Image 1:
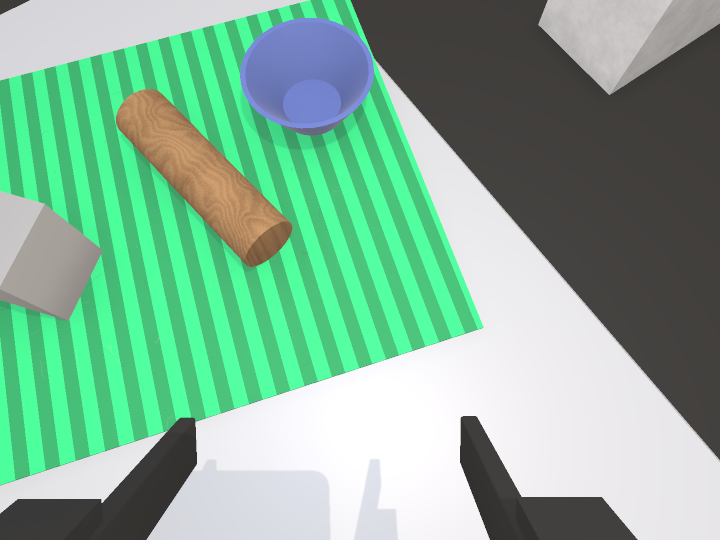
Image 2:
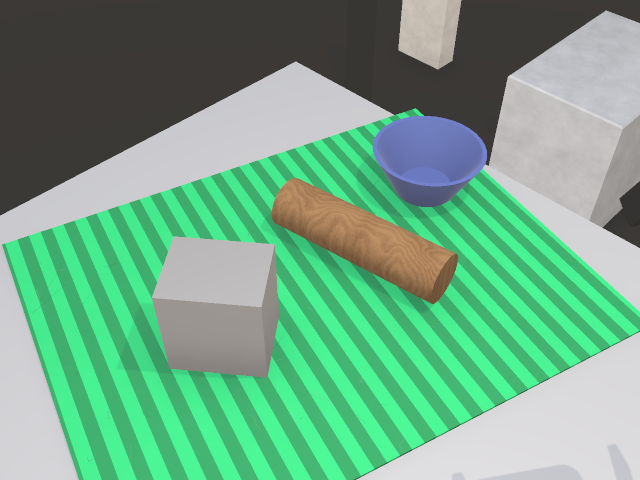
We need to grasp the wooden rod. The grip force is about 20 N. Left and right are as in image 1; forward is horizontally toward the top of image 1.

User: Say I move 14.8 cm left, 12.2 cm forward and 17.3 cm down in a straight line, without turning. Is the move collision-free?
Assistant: No
